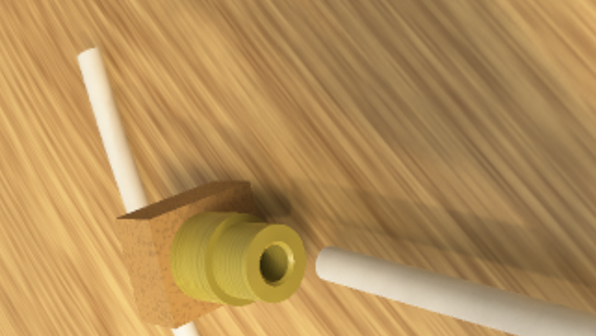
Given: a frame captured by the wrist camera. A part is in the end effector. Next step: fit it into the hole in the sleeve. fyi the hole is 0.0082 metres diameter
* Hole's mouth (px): (276, 263)
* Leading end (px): (328, 262)
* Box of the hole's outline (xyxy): [262, 245, 290, 282]
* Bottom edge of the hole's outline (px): (274, 282)
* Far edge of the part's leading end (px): (340, 263)
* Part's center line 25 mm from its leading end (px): (410, 285)
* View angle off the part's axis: 44 degrees
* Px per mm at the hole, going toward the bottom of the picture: 4.6
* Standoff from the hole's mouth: 10.9 mm
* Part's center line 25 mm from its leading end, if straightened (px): (408, 271)
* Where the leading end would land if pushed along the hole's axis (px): (297, 259)
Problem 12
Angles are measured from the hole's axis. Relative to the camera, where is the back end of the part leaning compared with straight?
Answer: Away from the camera
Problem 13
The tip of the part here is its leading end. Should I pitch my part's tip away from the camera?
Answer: Yes.
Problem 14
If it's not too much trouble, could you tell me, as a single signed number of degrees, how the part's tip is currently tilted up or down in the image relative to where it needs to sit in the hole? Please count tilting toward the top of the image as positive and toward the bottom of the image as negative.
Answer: +6°
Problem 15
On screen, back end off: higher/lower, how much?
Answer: Lower, 6°
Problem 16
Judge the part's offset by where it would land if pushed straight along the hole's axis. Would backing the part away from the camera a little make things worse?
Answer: Yes
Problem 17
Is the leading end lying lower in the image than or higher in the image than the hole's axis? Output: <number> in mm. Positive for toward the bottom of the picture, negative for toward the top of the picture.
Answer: -1.4
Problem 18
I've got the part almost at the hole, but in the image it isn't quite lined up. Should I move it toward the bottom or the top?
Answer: bottom
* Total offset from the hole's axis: 6.1 mm
